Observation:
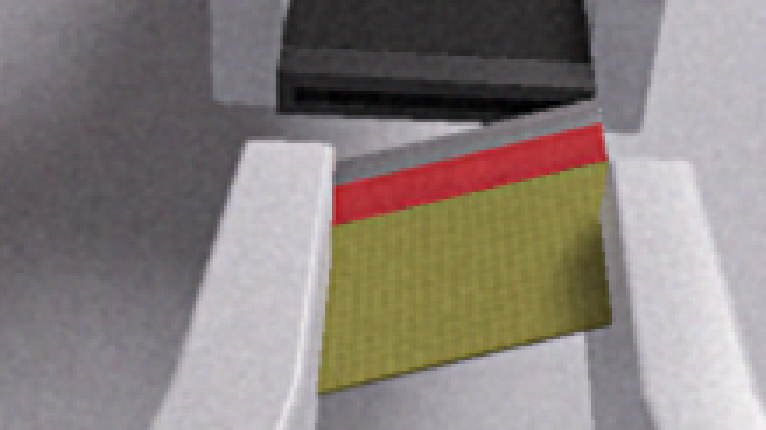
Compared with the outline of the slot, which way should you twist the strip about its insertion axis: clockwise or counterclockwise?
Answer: Twist it clockwise.

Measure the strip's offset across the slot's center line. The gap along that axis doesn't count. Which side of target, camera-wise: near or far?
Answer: Near.

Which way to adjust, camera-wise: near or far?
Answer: Far.

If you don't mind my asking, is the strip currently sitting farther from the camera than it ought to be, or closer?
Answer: closer

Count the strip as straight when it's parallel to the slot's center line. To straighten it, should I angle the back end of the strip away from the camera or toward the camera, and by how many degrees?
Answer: Away from the camera, 3.4 degrees

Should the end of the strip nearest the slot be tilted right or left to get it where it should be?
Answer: right

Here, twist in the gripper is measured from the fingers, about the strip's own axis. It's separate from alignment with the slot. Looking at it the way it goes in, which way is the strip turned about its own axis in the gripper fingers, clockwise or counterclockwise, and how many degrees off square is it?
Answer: 19.2° counterclockwise

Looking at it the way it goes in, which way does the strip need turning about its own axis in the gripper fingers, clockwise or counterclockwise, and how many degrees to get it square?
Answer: 19.2° clockwise

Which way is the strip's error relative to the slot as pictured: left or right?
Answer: Right

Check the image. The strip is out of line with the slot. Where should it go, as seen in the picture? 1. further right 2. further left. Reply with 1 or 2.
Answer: 2
